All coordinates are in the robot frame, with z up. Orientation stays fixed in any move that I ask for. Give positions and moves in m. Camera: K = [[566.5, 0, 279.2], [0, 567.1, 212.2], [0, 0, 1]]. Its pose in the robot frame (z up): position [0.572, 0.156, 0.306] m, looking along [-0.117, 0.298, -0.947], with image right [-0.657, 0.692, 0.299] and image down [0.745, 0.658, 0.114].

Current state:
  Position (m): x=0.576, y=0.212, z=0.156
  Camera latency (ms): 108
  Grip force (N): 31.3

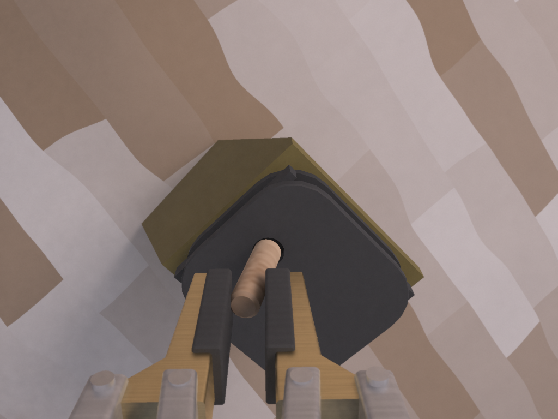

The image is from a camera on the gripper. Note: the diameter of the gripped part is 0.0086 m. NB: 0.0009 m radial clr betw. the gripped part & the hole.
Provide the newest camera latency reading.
108 ms
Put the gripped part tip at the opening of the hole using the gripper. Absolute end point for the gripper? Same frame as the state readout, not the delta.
x=0.576, y=0.213, z=0.153
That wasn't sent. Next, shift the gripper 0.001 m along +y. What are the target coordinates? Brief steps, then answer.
Now at x=0.576, y=0.212, z=0.156
Move by x=0.000, y=0.001, z=0.000
x: 0.576 + 0.000 = 0.576
y: 0.212 + 0.001 = 0.213
z: 0.156 + 0.000 = 0.156
=> x=0.576, y=0.213, z=0.156
